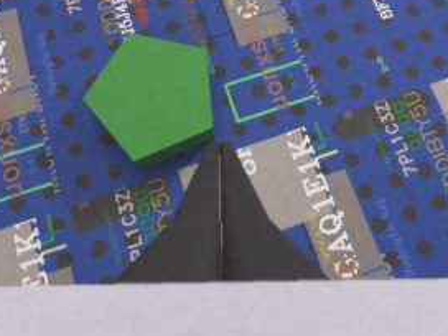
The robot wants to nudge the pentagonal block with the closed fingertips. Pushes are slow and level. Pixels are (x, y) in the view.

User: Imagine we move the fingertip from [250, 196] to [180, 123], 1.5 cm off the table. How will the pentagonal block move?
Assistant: It slides along with almost no turn.
